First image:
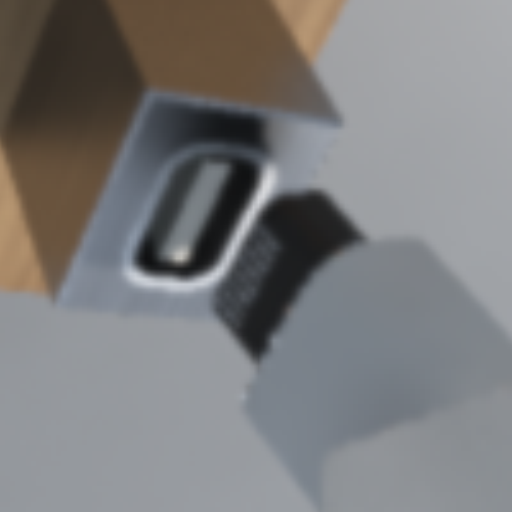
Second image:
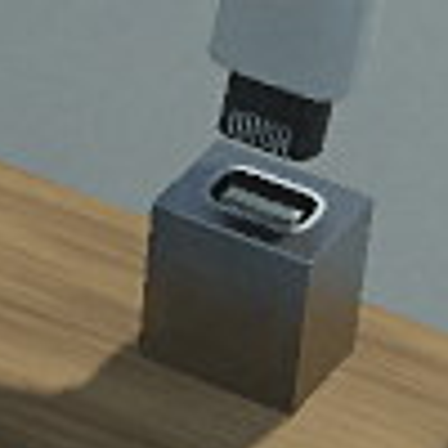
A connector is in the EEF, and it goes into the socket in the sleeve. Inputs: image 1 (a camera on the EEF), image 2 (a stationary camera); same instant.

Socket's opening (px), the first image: [197, 218]
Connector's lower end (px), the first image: [268, 251]
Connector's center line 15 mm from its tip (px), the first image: [374, 379]
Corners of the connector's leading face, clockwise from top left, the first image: [264, 191], [337, 186], [272, 305], [200, 315]
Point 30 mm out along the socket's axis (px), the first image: [317, 490]
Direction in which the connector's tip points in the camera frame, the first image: [-0.55, -0.73, 0.40]
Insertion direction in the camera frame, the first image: [-0.32, -0.76, 0.56]
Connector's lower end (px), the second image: [269, 141]
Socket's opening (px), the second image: [263, 198]
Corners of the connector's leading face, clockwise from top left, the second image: [210, 131], [237, 118], [327, 152], [301, 165]
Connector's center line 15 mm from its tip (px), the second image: [294, 29]
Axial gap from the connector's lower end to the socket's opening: 6 mm
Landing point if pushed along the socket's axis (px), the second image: [265, 179]
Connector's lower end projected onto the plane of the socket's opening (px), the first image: [247, 207]
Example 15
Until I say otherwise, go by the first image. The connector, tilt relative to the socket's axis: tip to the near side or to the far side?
Near side
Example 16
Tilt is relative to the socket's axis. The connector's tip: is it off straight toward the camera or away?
Toward, by 11°.
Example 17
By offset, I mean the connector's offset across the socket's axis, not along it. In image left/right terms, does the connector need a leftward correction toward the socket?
Yes
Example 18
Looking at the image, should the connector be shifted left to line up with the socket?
Yes
